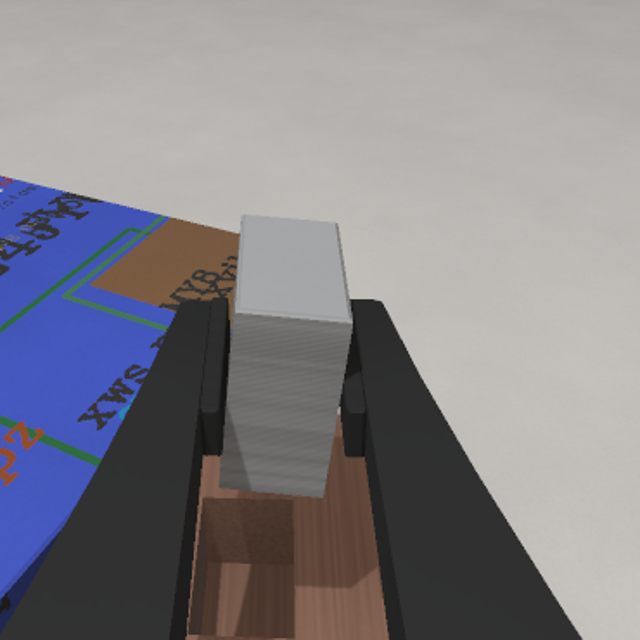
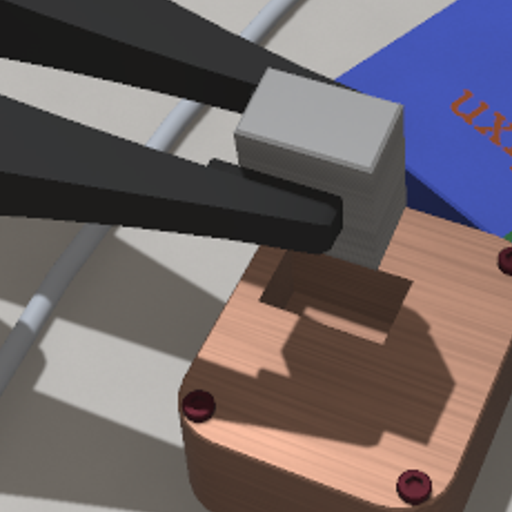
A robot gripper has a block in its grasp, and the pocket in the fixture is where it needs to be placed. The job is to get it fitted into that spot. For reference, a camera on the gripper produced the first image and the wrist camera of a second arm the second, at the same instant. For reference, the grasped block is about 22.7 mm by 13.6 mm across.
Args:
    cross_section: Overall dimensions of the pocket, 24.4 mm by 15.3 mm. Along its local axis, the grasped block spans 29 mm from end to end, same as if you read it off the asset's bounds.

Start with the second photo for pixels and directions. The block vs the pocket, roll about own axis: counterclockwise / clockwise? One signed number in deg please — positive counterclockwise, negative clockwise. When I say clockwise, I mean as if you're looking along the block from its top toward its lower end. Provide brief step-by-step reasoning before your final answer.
Across its lower end, its midline runs from (269, 202) to (388, 238)
Matched to the pocket, that would run from (270, 201) to (388, 239)
So it's rolled about 1° counterclockwise
Final answer: 1

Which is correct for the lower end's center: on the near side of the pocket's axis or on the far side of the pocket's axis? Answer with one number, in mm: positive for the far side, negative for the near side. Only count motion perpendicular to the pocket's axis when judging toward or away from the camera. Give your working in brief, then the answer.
The second photo: lower end at (328, 220), pocket at (335, 291)
The first photo: lower end at (270, 432), pocket at (244, 561)
Let g be the gap along the axis, d the offset away from the second photo's camera, and s the offset to the right in the second photo
s ≈ -1.2 mm
In the second photo it looks 11.9 mm out along the axis: 0.6 g + 0.8 d = 11.9
In the first photo it looks 16.3 mm out along the axis: 0.62 g - 0.24 d + 0.74 s = 16.3
Solving: g = 25.9 mm, d = -4.6 mm
Final answer: -4.6

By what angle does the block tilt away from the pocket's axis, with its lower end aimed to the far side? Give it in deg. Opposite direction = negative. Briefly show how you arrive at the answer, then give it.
If it were straight, the block would be seen about 39° from end-on
It's seen about 33° from end-on
Its top leans 39 - 33 = 6° to the near side, so its lower end points to the far side
Final answer: 6
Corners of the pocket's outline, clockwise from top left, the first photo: (202, 497), (293, 499), (295, 639), (187, 634)
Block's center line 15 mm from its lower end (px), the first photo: (281, 348)
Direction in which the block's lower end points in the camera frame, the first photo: [-0.07, 0.90, 0.43]
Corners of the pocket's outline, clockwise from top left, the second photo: (291, 240), (413, 281), (382, 344), (257, 301)
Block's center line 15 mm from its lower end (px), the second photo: (323, 169)
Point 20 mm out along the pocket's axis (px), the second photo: (335, 222)
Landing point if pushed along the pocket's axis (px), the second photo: (329, 310)
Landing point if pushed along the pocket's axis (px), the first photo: (273, 558)

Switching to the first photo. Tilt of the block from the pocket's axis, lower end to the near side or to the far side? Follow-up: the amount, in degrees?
1 degree to the far side
